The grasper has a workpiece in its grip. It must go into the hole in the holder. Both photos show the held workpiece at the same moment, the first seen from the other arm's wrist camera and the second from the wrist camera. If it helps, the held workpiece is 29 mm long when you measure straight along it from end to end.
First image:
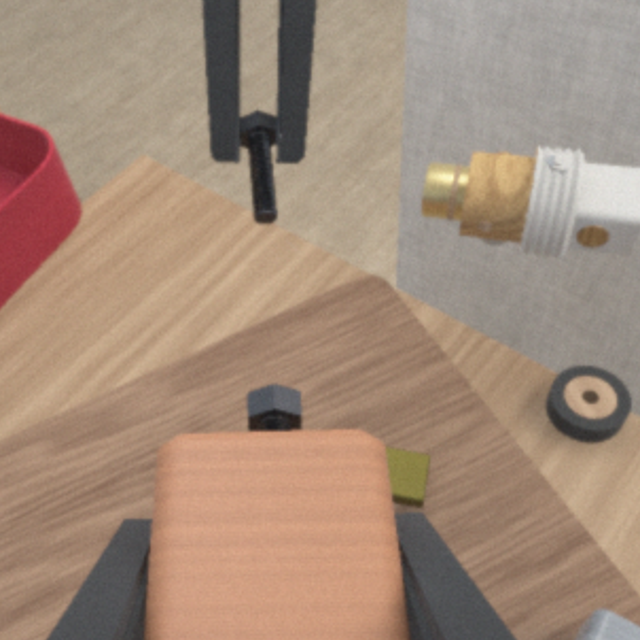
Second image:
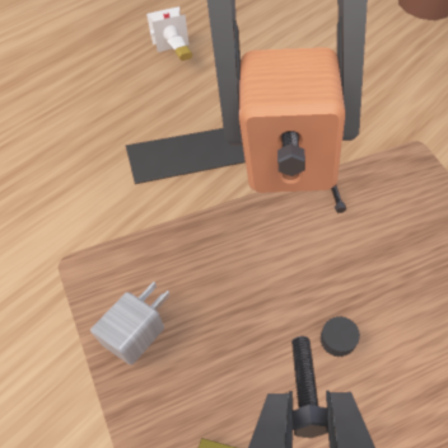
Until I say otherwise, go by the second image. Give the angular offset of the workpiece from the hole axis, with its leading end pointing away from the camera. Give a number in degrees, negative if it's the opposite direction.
11
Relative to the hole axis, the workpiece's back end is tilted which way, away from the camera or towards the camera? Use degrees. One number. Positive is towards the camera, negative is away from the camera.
11
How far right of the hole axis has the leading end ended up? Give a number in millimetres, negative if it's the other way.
0.4
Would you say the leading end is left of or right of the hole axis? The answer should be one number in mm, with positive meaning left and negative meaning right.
-0.4
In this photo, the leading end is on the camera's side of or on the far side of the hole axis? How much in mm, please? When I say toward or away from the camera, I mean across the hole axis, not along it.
camera's side, 3.4 mm
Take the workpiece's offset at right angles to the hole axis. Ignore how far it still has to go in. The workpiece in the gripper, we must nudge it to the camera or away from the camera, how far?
Away from the camera, 3.4 mm.
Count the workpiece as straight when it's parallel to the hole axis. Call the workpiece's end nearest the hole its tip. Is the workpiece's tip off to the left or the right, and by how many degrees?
The left, 3°
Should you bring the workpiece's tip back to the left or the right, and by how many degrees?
The right, 3°
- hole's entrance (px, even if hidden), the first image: (276, 503)
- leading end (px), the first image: (265, 218)
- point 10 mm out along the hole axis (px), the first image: (275, 454)
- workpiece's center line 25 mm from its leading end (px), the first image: (258, 135)
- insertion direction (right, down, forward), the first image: [0.01, 0.81, -0.58]
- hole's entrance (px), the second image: (290, 175)
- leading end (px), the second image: (300, 340)
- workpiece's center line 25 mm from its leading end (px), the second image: (309, 417)
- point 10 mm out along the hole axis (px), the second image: (291, 195)
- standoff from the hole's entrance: 70.6 mm
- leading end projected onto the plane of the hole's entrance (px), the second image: (291, 169)
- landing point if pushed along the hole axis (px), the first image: (275, 496)
